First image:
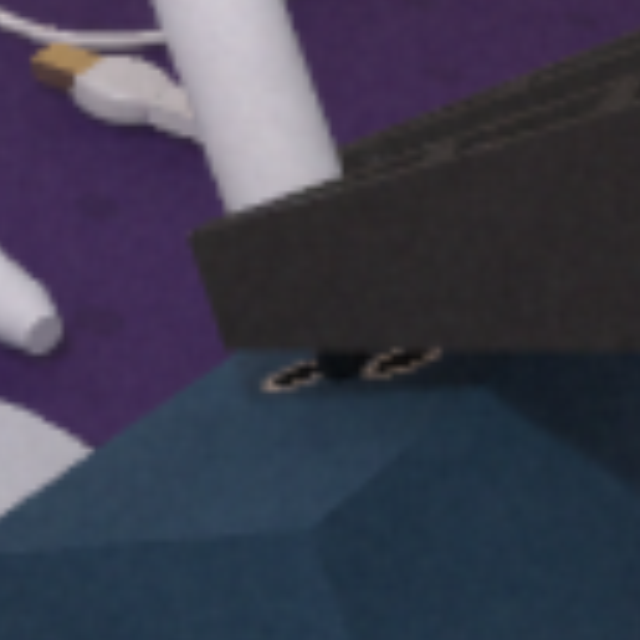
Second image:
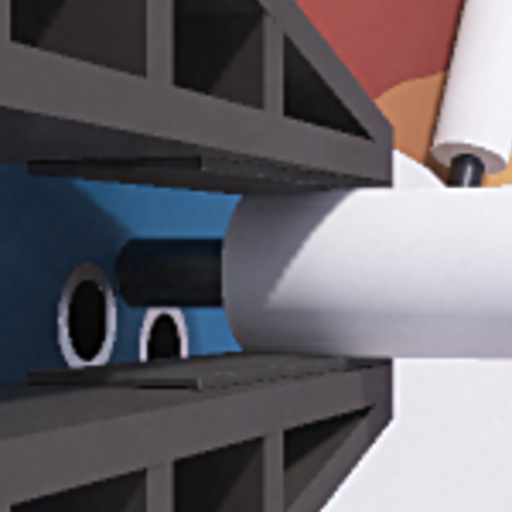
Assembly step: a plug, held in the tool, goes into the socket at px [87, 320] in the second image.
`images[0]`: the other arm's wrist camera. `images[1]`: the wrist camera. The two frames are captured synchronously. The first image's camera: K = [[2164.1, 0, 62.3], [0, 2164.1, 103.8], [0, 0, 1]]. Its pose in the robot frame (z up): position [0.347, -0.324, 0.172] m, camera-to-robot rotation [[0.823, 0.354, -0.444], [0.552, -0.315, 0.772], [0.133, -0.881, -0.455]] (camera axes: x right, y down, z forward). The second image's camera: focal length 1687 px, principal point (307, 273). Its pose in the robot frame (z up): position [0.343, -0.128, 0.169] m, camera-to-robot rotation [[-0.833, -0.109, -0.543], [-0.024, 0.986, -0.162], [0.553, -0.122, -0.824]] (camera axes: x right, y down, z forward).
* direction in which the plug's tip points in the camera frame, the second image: [-0.93, 0.00, 0.38]
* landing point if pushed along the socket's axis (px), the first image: (351, 380)
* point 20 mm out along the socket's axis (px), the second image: (336, 323)
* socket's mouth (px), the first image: (402, 360)
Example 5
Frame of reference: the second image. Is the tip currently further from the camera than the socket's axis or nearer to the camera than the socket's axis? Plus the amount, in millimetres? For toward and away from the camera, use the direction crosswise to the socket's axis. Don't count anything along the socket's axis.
4 mm further
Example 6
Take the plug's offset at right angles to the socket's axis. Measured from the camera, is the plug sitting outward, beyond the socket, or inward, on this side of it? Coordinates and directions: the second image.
Outward
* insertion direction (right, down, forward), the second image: [-0.93, 0.00, 0.38]
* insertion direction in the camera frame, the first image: [0.34, 0.94, 0.09]
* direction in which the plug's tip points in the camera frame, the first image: [0.34, 0.94, 0.09]
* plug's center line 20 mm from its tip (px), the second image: (368, 273)
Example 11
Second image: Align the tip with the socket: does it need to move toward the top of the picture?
no
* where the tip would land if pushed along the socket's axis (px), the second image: (116, 273)
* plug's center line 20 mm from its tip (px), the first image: (283, 187)
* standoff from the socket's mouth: 1 mm
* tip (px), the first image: (348, 373)
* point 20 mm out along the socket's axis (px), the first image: (338, 174)
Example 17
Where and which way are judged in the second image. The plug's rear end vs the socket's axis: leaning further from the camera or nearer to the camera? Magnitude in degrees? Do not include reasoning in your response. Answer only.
0.0°
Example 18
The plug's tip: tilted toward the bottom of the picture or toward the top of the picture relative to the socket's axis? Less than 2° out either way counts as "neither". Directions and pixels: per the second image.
neither
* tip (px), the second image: (125, 273)
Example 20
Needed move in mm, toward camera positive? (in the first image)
-1 mm
